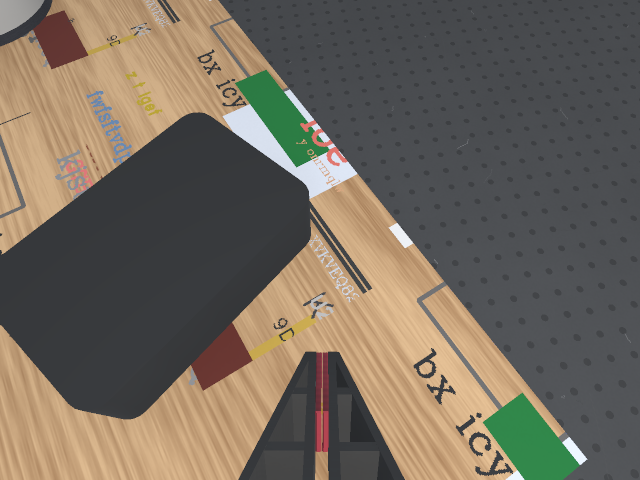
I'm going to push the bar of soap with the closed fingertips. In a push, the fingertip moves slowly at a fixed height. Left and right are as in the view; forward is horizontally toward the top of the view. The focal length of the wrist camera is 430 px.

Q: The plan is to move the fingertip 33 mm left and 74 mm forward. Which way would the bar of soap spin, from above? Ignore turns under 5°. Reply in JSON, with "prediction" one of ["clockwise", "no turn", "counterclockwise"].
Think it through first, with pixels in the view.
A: The push goes from (322, 370) to (235, 170).
In the view, it goes mostly up.
The center of mass is at (165, 254).
The push's line passes right of the center of mass.
Pushing up, right of the center of mass, turns it counterclockwise.
Answer: {"prediction": "counterclockwise"}

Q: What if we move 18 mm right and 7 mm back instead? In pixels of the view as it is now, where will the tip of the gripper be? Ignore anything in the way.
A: (384, 395)
